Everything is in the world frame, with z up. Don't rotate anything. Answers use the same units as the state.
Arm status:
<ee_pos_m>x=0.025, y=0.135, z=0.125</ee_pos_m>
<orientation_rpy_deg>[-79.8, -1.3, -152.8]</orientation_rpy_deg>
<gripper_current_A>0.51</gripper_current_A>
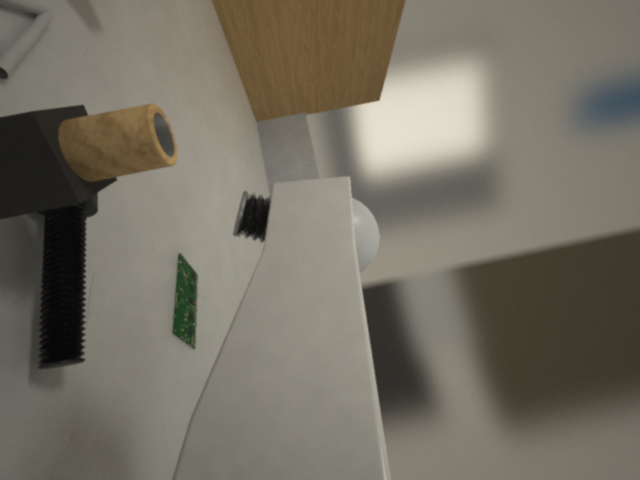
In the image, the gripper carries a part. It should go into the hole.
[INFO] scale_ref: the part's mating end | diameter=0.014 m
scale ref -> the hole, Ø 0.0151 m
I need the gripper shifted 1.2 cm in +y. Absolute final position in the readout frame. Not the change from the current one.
x=0.025, y=0.147, z=0.125
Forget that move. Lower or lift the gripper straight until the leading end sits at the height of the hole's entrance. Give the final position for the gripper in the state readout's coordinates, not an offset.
x=0.025, y=0.135, z=0.101
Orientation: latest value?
[-79.8, -1.3, -152.8]
